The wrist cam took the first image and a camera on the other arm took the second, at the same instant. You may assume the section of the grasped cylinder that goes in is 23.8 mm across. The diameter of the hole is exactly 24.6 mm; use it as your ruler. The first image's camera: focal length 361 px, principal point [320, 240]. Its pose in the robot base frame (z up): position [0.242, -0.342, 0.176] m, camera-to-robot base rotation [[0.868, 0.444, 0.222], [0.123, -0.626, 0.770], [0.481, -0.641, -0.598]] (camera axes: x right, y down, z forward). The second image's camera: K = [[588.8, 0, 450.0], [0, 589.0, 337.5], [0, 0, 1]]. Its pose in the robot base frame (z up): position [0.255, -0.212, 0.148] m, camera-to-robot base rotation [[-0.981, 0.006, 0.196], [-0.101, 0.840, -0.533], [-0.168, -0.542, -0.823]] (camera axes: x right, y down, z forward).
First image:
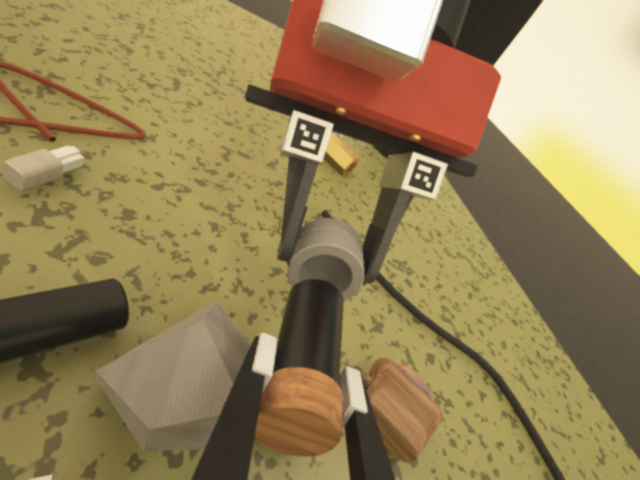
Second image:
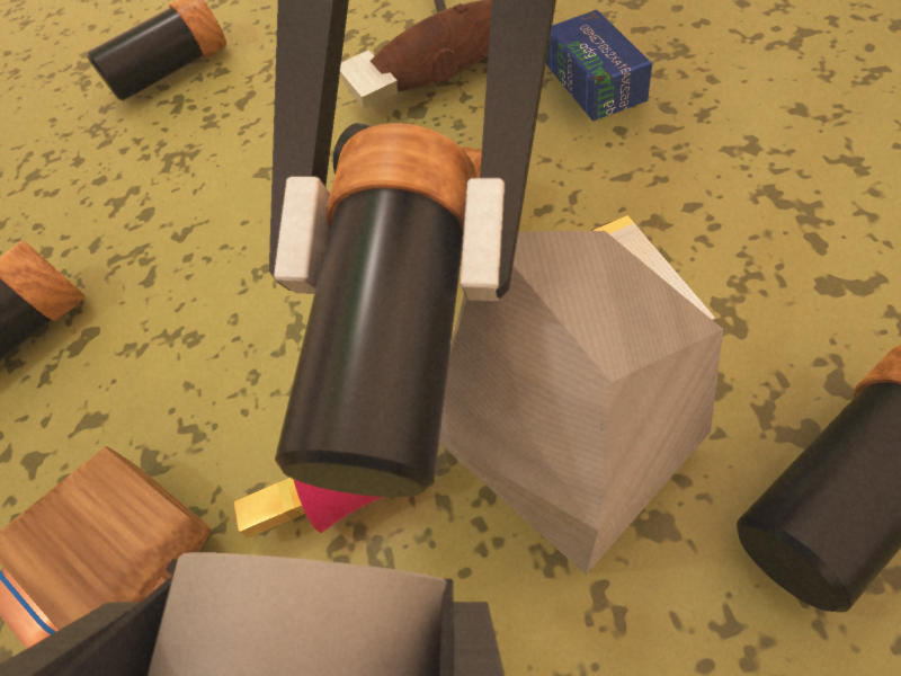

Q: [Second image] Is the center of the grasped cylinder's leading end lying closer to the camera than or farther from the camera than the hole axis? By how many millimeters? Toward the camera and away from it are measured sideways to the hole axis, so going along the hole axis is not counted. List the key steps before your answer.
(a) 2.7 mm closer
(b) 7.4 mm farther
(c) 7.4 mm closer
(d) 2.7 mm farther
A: The second image: tip at [353, 481], hole at [317, 568]
The first image: tip at [316, 298], hole at [325, 276]
Let g be the gap along the axis, d the offset away from the second image's camera, and s the offset to the right in the second image
s ≈ 3.1 mm
In the second image it looks 12.4 mm out along the axis: 1.0 g - 0.05 d = 12.4
In the first image it looks 9.7 mm out along the axis: 0.62 g + 0.78 d - 0.07 s = 9.7
Solving: g = 12.5 mm, d = 2.7 mm
Answer: d
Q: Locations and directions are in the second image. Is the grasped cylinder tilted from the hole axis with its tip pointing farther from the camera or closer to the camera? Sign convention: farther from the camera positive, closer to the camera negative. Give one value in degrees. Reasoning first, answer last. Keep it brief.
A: Tip at [353, 481]
50 mm back along its center line: [402, 211]
If it were straight, that would be at [394, 209]
The difference has a component of 0.4 px farther from the camera
At about 3.29 px/mm, that's 0.4 / 3.29 = 0.1 mm
Its rear end leans asin(0.1 / 50) = 0° that way
Answer: 0
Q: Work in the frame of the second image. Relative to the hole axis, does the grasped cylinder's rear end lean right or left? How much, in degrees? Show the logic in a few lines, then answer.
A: Tip at [353, 481]
50 mm back along its center line: [402, 211]
If it were straight, that would be at [394, 209]
The difference has a component of 8.2 px right
At about 5.45 px/mm, that's 8.2 / 5.45 = 1.5 mm
Its rear end leans asin(1.5 / 50) = 2° that way, so its tip points left
Answer: right, 2 degrees
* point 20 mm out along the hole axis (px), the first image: [323, 307]
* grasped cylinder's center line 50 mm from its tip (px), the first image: [300, 406]
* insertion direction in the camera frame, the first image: [0.06, -0.54, 0.84]
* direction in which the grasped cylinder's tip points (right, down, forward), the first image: [0.09, -0.54, 0.84]
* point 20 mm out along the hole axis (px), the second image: [341, 425]
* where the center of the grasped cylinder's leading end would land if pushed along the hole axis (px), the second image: [340, 572]
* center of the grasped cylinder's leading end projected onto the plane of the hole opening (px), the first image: [318, 280]
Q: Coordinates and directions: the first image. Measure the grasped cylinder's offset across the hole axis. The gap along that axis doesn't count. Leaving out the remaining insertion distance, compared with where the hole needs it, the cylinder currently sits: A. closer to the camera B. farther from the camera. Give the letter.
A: B
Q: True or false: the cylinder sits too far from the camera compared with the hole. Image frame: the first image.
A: True
